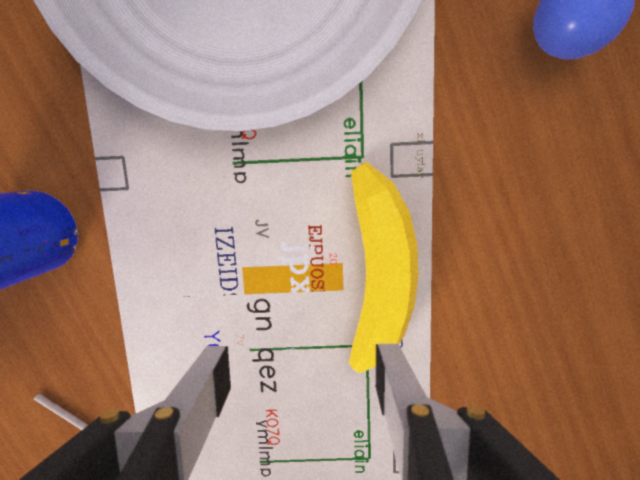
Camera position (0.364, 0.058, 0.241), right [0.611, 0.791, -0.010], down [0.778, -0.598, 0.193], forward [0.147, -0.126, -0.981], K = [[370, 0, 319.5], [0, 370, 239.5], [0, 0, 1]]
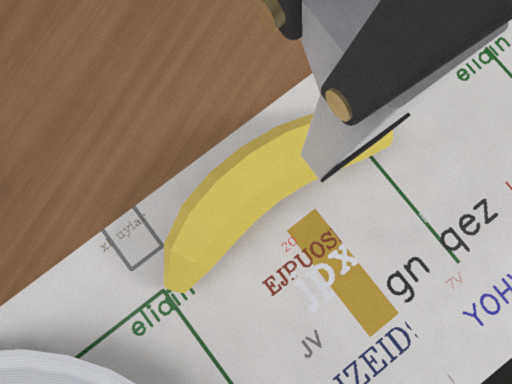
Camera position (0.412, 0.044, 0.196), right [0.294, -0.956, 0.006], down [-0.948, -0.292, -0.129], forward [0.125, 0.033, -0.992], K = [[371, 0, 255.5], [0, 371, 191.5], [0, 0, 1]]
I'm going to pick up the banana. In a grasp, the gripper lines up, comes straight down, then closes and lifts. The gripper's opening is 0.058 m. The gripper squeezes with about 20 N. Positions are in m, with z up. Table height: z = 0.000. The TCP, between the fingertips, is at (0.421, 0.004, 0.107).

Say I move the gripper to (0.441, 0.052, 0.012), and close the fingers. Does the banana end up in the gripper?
Yes
